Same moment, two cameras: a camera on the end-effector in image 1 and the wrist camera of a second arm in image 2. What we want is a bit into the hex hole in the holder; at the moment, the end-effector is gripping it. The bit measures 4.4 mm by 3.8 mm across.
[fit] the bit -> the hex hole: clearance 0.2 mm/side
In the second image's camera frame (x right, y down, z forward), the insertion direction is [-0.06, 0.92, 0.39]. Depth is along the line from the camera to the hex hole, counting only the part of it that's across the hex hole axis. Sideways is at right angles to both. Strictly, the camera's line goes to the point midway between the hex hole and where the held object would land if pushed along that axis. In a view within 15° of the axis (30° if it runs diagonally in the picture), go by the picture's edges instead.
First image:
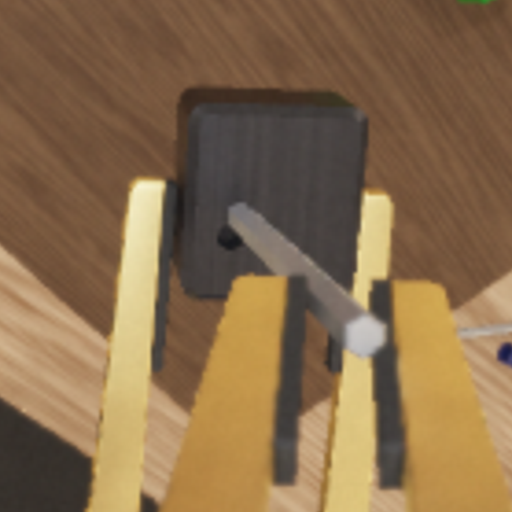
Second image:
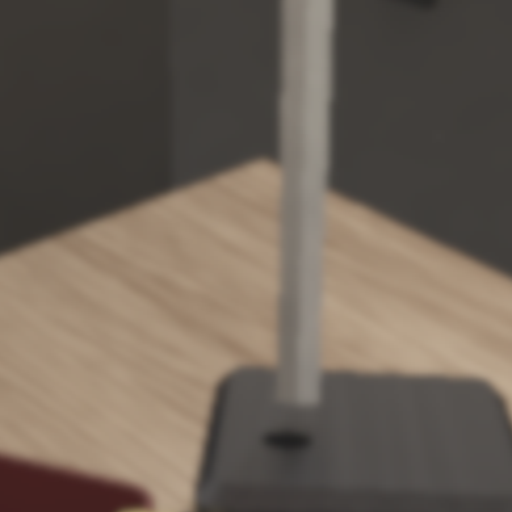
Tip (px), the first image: (239, 215)
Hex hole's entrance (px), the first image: (231, 236)
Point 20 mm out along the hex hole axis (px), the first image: (253, 278)
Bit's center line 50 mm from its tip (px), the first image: (307, 281)
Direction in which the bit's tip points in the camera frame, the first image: [-0.22, -0.16, 0.96]
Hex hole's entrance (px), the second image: (287, 440)
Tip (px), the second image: (297, 403)
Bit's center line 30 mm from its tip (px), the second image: (306, 48)
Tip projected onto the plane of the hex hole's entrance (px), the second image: (296, 423)
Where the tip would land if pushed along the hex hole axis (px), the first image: (237, 212)
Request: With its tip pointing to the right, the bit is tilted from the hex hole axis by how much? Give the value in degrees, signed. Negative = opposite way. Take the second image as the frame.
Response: +1
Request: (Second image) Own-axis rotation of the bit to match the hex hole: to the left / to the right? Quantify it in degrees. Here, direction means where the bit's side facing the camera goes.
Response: Can't tell exactly from this view: probably between 18 deg left and 14 deg right. A closer look or another angle would help.
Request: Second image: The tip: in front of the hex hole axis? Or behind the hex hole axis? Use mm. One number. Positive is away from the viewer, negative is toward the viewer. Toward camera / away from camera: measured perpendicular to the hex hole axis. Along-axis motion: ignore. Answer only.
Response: +4.0
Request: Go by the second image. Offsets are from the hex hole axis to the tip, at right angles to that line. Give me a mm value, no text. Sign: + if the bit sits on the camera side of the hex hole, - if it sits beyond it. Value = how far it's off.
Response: -4.0
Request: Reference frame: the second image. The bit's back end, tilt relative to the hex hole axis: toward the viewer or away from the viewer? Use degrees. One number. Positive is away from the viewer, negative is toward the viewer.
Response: +7
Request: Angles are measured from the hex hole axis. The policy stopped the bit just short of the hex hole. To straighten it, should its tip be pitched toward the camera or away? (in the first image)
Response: Its tip should be pitched toward the camera.
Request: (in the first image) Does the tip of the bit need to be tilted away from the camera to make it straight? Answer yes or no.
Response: no
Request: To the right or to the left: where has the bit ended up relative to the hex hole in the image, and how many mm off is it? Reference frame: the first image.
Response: To the right, 2.8 mm
